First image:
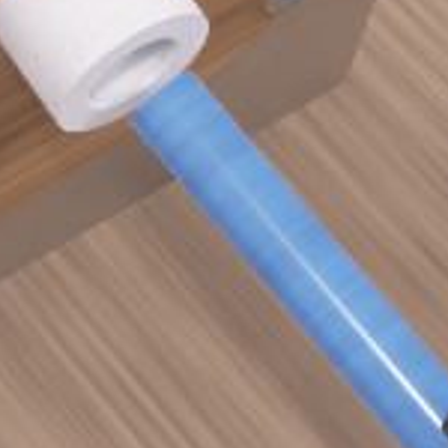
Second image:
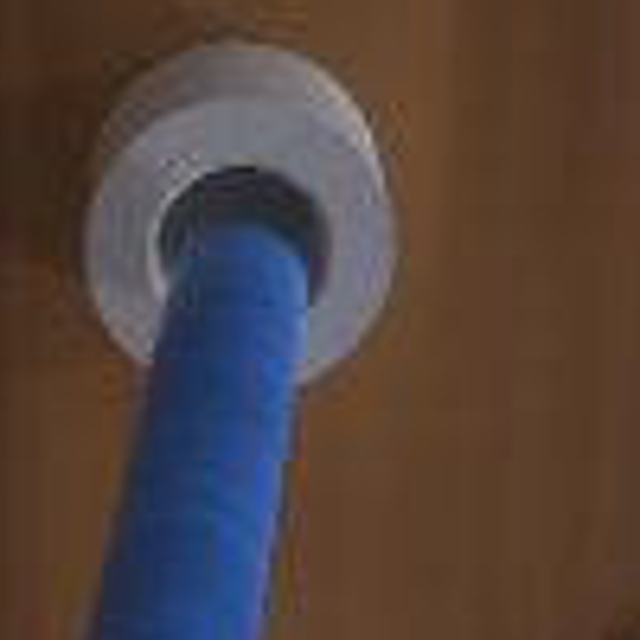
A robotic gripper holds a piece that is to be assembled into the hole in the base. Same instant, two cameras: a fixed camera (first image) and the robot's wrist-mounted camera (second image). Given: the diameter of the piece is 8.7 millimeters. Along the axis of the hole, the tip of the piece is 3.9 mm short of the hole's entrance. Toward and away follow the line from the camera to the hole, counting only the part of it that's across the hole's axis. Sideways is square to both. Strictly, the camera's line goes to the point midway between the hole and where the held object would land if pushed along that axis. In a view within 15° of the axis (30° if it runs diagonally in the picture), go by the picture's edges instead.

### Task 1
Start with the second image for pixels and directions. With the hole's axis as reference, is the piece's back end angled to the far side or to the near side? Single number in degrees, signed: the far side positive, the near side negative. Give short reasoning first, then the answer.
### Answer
Tip at (238, 287)
30 mm back along its center line: (192, 527)
If it were straight, that would be at (254, 472)
The difference has a component of 51.6 px to the far side
At about 17.21 px/mm, that's 51.6 / 17.21 = 3.0 mm
Its back end leans asin(3.0 / 30) = 6° that way, so its tip points to the near side
Final answer: 6

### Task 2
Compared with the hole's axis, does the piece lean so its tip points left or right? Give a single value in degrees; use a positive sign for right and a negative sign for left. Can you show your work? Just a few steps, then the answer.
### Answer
Tip at (238, 287)
30 mm back along its center line: (192, 527)
If it were straight, that would be at (254, 472)
The difference has a component of 66.4 px left
At about 18.68 px/mm, that's 66.4 / 18.68 = 3.6 mm
Its back end leans asin(3.6 / 30) = 7° that way, so its tip points right
Final answer: 7
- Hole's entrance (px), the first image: (133, 73)
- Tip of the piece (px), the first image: (160, 97)
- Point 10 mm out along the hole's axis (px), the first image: (184, 143)
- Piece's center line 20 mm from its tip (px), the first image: (278, 236)
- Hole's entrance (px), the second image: (239, 251)
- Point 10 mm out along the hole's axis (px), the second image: (244, 303)
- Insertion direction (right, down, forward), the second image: [0.00, -0.48, 0.88]
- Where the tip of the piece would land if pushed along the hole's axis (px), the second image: (236, 267)
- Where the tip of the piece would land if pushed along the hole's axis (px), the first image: (141, 70)
